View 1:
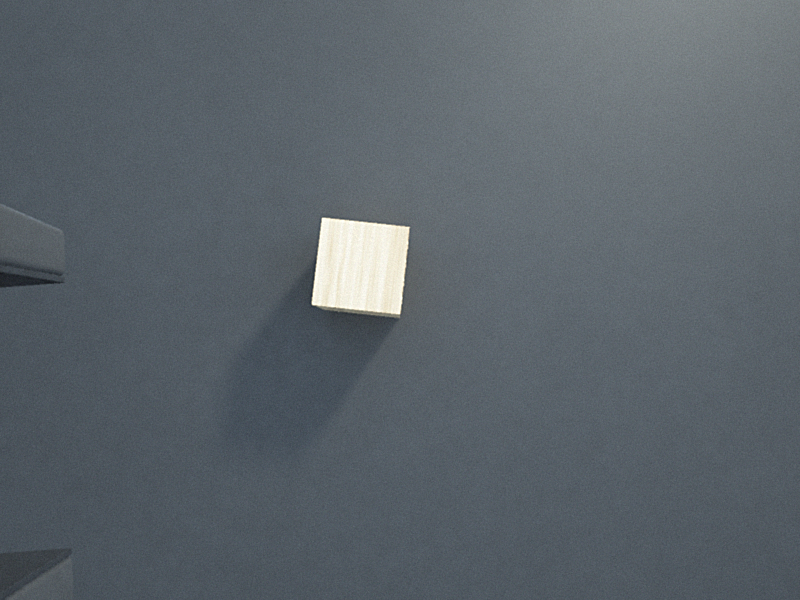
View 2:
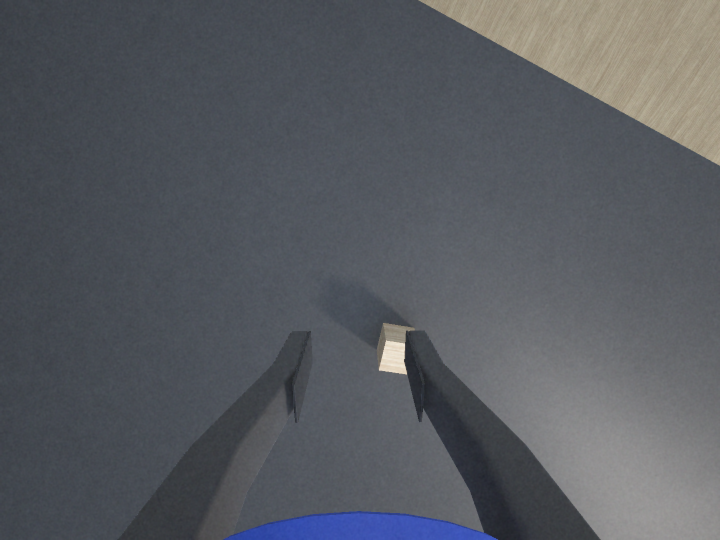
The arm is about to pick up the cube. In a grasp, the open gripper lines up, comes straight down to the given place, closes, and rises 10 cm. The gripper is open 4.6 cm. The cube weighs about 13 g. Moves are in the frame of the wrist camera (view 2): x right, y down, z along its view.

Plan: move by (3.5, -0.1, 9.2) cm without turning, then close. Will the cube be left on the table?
Yes.

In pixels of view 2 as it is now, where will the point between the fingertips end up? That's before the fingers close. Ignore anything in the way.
(402, 315)

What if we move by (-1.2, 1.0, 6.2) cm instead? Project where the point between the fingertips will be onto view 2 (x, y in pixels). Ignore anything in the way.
(341, 336)

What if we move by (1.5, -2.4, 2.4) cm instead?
(385, 293)

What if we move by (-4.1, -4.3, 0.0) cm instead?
(276, 259)
